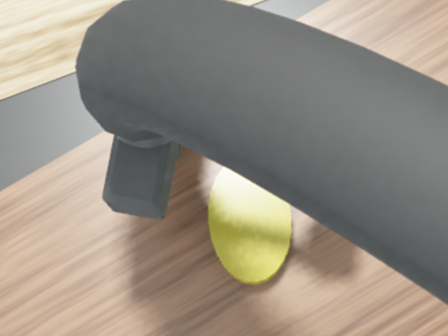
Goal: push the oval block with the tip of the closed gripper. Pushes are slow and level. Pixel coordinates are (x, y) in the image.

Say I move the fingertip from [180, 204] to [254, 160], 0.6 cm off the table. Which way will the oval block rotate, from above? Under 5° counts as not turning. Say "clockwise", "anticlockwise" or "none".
clockwise
